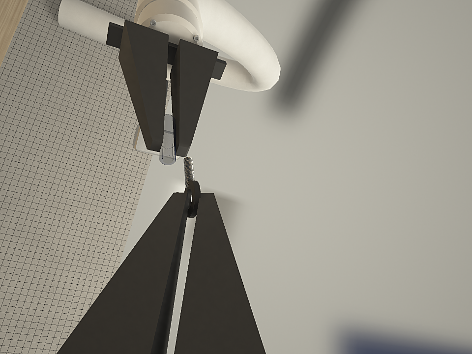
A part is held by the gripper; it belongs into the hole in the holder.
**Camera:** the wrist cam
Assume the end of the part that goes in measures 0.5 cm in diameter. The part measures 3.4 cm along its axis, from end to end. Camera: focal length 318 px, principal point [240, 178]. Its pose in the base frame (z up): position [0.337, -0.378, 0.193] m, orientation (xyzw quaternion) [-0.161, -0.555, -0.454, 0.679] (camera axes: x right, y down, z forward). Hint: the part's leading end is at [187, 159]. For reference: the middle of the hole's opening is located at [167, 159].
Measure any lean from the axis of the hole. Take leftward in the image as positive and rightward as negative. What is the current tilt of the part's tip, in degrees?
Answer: 2°
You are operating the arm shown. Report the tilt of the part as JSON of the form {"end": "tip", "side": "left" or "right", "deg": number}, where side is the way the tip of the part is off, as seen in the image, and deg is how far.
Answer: {"end": "tip", "side": "left", "deg": 2}
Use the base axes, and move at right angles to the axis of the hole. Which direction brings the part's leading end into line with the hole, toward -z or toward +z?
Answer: -z
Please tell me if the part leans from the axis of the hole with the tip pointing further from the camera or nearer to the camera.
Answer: nearer
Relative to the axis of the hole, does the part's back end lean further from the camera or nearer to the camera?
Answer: further
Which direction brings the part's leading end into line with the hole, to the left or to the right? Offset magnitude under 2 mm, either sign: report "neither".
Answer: left
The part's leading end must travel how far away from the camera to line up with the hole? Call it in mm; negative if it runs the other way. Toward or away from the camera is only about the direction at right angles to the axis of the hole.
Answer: 2.0
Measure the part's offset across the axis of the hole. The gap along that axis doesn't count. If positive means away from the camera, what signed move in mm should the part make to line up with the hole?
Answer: +2.0 mm
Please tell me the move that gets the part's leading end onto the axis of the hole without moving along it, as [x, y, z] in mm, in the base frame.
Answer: [2.0, 5.1, -9.5]
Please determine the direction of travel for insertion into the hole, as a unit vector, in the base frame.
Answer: [-0.98, 0.17, -0.11]
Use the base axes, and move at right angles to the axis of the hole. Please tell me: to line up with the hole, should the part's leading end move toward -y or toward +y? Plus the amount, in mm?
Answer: 5.1 mm +y
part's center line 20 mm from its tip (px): [190, 191]
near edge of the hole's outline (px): [167, 155]
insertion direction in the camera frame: [-0.15, -0.72, 0.68]
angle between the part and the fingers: 26°
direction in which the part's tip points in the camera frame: [-0.15, -0.85, 0.50]
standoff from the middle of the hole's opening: 1.9 mm
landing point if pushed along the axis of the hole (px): [187, 156]
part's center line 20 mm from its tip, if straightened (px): [189, 186]
